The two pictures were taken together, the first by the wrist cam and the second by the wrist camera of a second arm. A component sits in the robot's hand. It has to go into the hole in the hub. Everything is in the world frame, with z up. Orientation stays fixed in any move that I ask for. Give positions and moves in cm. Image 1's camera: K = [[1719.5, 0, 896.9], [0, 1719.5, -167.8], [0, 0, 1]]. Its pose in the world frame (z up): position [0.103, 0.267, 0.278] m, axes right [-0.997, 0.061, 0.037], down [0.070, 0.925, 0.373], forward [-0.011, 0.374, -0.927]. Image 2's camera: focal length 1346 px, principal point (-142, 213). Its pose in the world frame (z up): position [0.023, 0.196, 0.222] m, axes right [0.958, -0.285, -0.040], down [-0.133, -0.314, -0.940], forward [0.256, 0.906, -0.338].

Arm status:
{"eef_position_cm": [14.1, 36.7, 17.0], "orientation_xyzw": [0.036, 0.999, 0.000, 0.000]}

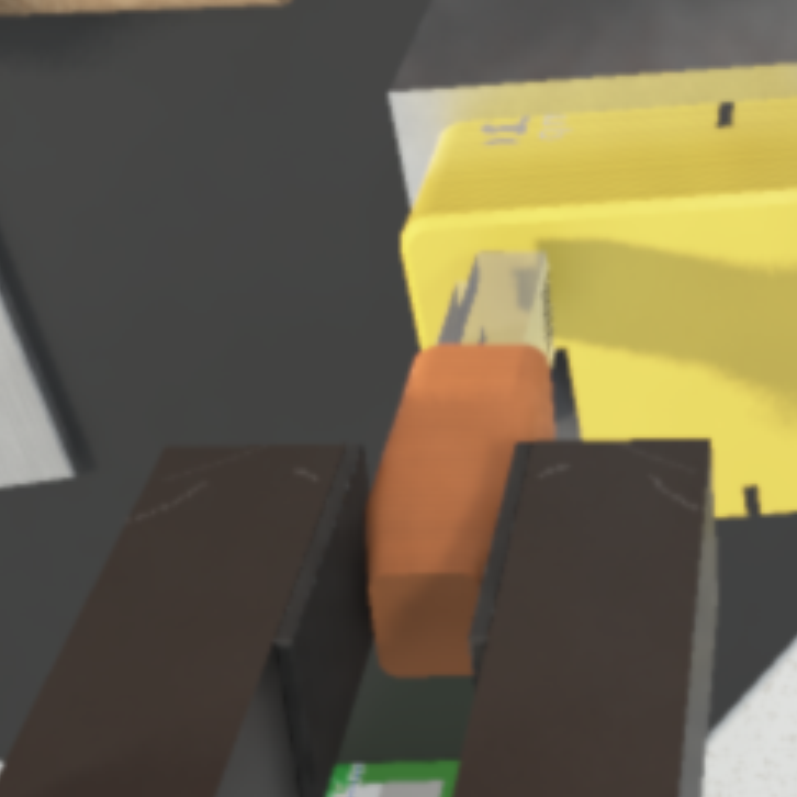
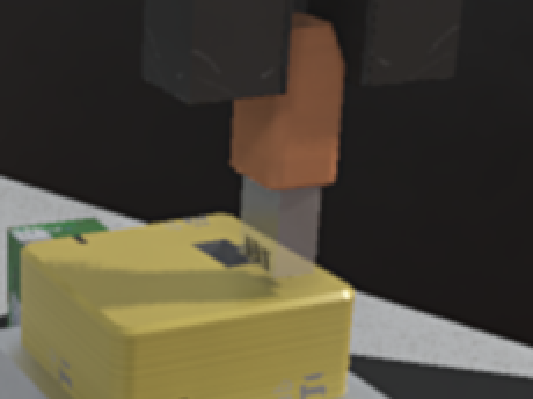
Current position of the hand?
[14.1, 36.7, 17.0]
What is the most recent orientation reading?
[0.036, 0.999, 0.000, 0.000]
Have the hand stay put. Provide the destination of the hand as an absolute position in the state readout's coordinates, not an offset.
[14.1, 36.7, 17.0]
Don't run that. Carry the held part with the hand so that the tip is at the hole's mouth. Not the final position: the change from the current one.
[0.0, 1.5, -0.4]
